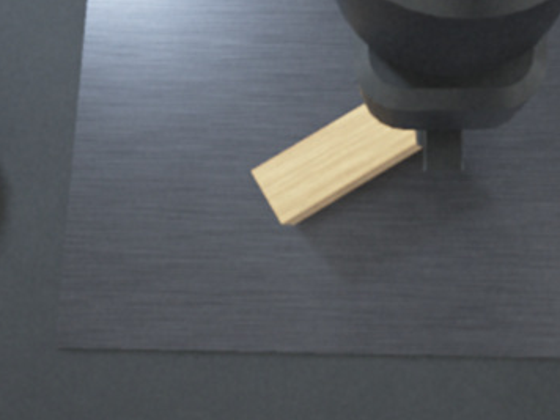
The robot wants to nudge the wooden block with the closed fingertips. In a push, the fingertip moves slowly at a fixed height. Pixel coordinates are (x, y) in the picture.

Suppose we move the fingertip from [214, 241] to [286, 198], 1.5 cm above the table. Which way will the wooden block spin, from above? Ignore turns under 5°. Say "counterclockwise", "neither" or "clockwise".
neither
